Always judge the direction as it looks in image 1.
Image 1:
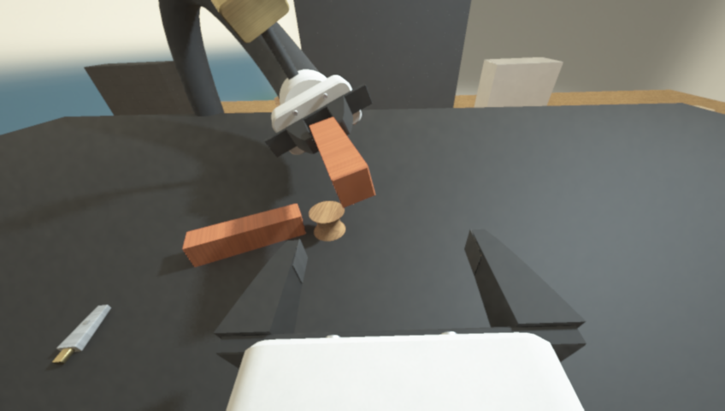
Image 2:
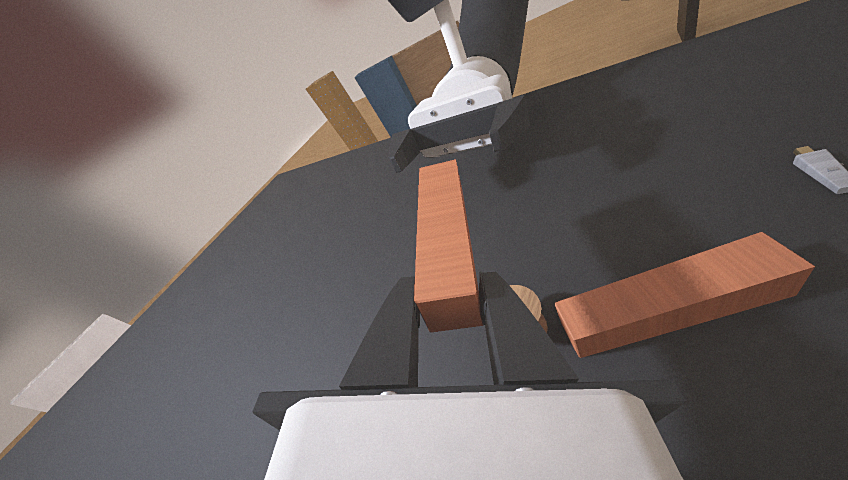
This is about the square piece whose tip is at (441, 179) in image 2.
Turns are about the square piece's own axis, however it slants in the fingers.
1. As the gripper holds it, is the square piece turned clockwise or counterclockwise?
Clockwise

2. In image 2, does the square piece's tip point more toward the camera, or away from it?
Away

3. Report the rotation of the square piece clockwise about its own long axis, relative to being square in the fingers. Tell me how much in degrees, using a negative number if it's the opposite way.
9.4
